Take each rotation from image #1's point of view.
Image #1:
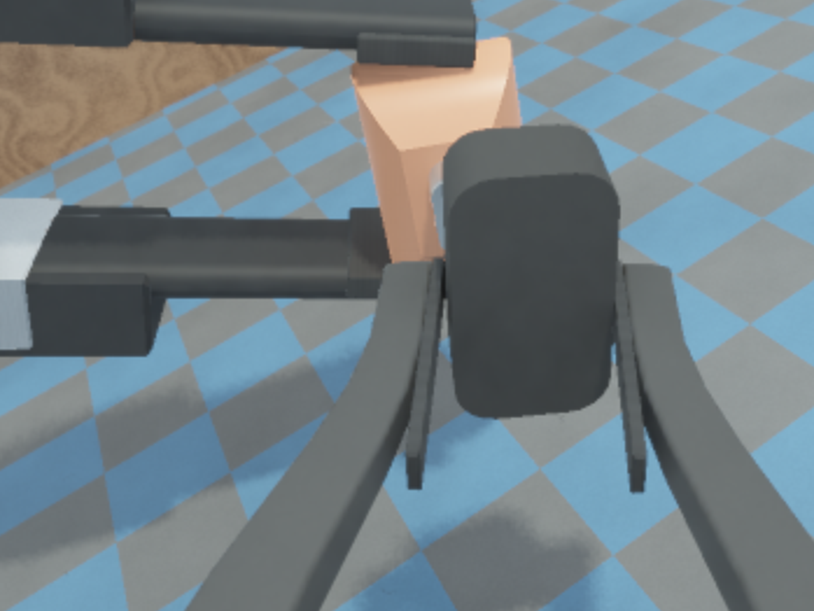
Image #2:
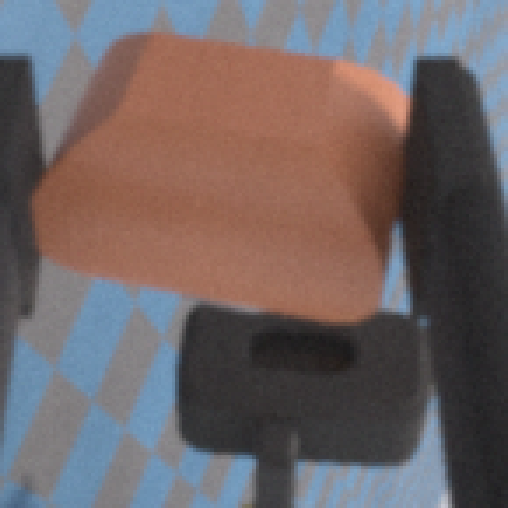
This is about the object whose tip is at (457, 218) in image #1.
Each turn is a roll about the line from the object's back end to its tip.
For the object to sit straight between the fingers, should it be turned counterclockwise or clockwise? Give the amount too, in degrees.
13 degrees clockwise
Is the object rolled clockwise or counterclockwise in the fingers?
counterclockwise
